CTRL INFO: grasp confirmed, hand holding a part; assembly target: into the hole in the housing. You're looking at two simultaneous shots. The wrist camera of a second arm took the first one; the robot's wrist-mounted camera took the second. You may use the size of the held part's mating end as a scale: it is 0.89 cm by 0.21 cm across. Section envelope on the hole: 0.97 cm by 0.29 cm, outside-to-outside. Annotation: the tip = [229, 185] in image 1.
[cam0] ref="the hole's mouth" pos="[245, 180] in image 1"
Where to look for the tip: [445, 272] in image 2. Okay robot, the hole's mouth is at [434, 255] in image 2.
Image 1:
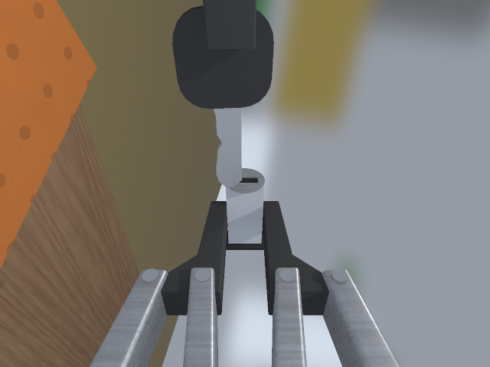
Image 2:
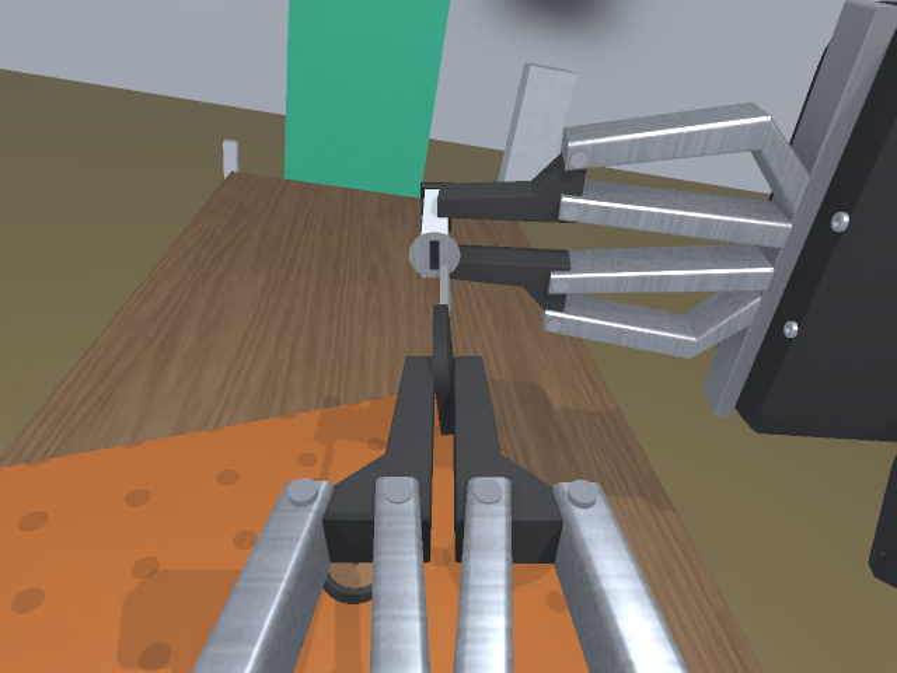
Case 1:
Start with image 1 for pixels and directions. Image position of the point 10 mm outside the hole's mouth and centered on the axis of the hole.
[245, 158]
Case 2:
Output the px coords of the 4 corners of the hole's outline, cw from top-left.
[232, 177], [257, 177], [257, 182], [232, 182]
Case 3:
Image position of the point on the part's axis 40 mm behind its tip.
[225, 77]
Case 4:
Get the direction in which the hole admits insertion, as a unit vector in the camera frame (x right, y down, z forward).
[0.00, 0.77, 0.64]
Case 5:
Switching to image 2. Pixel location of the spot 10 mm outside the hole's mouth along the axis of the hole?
[433, 272]
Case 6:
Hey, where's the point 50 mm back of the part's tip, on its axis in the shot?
[444, 384]
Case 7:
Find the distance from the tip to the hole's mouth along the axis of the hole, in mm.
0.2 mm
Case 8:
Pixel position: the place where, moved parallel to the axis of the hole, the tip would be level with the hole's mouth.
[445, 272]
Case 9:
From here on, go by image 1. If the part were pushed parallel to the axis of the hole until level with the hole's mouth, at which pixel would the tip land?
[229, 185]
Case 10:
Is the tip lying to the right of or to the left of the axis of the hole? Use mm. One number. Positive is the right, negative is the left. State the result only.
-5.8
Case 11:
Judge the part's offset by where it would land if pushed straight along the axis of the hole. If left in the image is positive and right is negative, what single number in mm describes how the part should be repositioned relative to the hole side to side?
-5.8 mm
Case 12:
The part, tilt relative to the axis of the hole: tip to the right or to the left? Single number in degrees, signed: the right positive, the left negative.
0
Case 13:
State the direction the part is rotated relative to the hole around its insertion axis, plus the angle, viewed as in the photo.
counterclockwise, 5°
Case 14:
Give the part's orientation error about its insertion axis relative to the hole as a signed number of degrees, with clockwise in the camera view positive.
-5°
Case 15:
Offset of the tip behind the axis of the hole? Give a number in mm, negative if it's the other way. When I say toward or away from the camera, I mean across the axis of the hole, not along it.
-3.0
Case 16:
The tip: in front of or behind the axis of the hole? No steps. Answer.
in front
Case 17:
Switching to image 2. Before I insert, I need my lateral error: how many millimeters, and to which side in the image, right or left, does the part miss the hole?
3.3 mm, right
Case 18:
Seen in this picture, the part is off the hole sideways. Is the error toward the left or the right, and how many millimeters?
Toward the right, 3.3 mm
